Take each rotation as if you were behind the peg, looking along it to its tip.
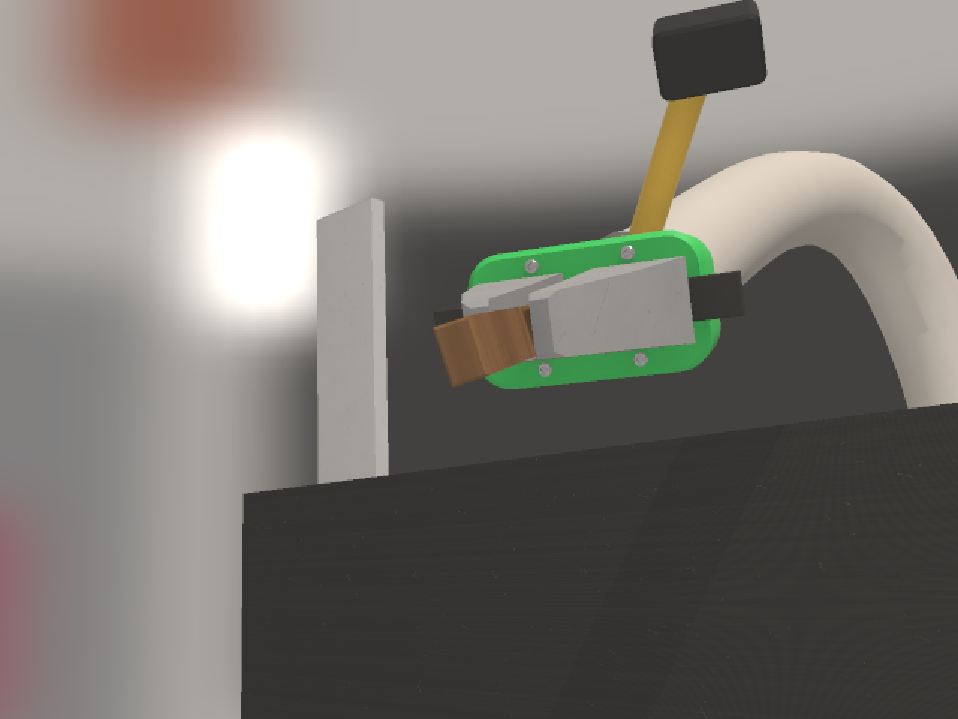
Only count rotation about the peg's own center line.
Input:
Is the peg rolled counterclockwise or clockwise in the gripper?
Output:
Clockwise
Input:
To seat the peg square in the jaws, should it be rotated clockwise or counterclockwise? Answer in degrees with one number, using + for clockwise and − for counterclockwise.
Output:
-11
